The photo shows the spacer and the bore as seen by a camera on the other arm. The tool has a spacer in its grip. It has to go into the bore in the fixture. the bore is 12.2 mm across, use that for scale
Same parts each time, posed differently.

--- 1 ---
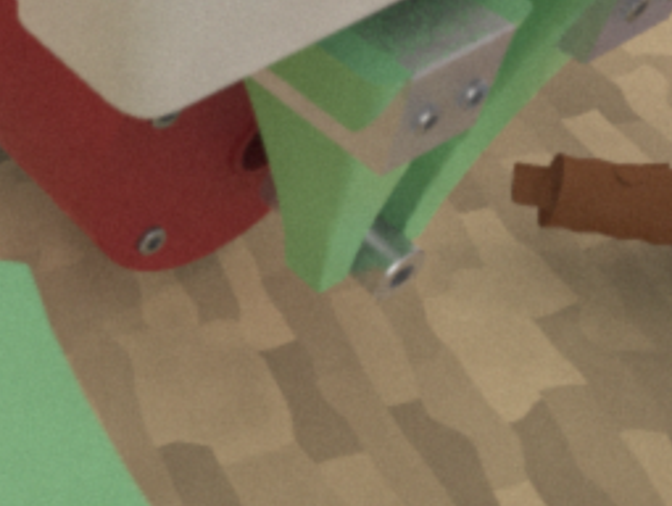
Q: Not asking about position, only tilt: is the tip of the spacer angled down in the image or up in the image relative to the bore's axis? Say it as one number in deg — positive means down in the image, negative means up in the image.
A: 0
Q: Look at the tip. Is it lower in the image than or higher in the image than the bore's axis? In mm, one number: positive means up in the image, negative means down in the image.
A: -3
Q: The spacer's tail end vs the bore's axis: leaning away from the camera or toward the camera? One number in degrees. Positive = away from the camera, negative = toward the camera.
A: 0
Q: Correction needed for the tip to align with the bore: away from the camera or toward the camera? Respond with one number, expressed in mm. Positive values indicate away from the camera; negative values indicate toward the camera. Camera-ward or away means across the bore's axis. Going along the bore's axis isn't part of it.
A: -3
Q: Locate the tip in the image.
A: (282, 177)

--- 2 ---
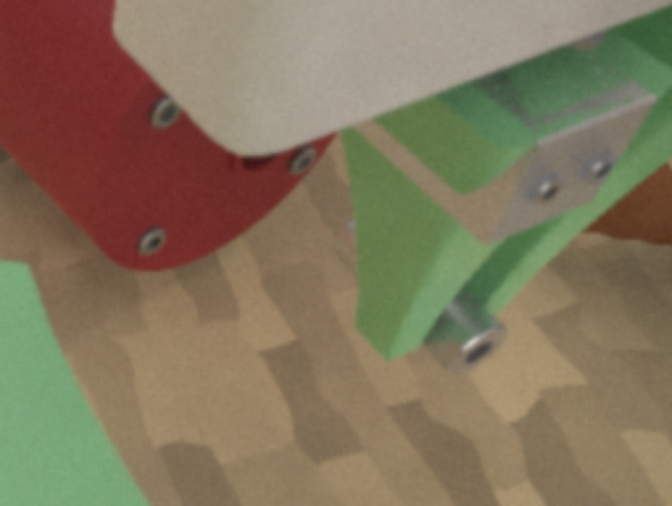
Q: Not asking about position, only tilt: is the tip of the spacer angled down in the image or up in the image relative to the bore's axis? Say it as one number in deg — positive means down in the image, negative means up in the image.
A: -4
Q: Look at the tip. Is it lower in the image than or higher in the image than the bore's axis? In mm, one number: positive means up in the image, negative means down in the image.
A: -2
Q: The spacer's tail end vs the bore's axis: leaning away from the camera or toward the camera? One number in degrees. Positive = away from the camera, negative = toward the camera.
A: -4
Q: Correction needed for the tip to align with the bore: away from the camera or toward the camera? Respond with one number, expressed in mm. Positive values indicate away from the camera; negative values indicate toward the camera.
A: -2
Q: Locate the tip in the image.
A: (358, 234)

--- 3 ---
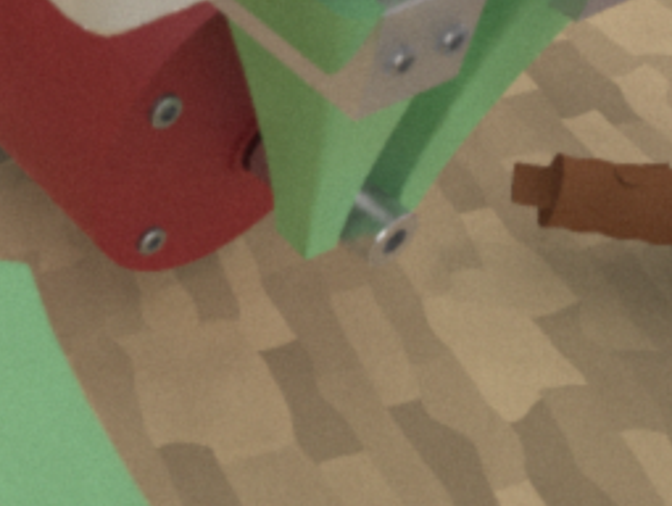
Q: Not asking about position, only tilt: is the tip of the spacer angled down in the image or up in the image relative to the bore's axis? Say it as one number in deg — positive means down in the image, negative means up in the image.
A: +2
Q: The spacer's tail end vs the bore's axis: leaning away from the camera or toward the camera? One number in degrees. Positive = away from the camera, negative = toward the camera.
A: -3
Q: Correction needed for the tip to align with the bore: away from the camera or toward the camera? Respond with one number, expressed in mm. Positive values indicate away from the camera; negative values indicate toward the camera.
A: 0
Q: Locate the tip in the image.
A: (273, 151)
